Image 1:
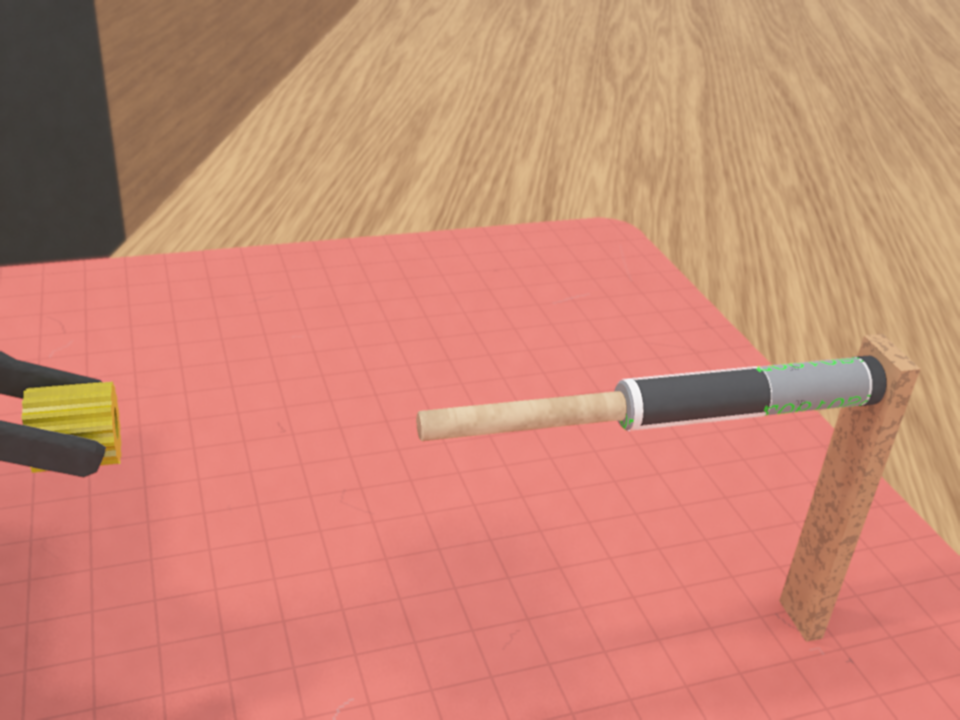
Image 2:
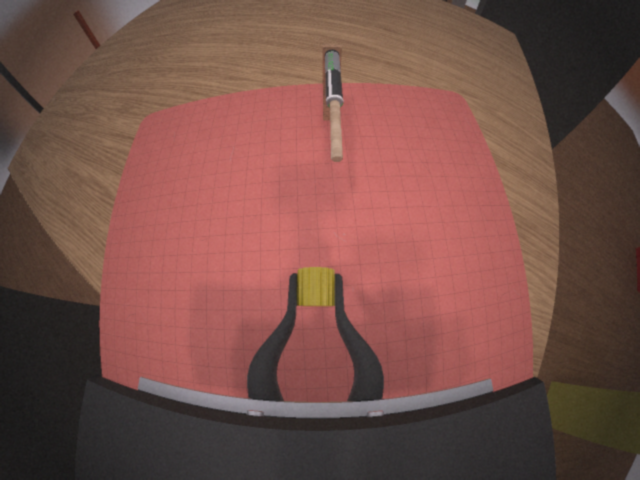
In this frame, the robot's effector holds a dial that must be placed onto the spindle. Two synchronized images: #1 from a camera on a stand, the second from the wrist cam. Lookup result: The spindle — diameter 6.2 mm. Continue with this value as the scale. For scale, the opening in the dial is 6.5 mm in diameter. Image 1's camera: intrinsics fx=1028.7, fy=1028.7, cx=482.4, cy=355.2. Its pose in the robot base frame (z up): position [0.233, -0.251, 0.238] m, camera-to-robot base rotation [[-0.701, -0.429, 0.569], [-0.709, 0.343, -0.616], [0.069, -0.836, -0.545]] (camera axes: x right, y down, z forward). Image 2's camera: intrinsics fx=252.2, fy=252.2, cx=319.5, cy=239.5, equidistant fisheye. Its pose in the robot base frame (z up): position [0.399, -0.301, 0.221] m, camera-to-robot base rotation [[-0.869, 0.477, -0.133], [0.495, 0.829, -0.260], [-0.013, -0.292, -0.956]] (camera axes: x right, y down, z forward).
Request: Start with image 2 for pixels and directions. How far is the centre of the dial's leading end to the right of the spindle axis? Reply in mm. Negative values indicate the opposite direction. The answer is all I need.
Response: -10.5
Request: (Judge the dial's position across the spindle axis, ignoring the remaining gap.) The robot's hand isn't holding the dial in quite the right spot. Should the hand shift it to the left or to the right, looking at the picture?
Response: It should shift it to the right.
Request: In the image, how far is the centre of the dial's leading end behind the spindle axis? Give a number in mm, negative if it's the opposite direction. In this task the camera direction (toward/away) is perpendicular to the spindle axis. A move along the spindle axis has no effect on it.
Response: -0.6
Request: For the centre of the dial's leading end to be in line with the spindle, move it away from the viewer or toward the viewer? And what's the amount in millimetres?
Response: away, 0.6 mm
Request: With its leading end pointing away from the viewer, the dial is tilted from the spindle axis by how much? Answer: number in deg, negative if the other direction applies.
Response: 0
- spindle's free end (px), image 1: [418, 426]
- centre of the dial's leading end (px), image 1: [116, 422]
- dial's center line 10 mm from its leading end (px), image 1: [61, 428]
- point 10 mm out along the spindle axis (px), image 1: [369, 431]
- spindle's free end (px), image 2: [337, 159]
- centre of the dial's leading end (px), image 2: [316, 270]
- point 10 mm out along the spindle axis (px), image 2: [337, 175]
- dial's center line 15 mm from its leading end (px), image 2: [315, 304]
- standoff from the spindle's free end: 58.2 mm
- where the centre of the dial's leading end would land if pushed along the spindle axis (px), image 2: [317, 158]
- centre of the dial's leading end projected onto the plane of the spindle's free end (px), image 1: [408, 395]
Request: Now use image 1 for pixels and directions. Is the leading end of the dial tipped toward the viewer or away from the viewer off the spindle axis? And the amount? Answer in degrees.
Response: 0°
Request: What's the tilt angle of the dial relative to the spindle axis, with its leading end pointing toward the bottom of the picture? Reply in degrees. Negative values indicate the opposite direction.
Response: 0
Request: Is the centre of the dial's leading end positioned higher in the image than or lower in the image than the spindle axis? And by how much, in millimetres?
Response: higher, 6.6 mm
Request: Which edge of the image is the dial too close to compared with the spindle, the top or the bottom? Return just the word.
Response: top
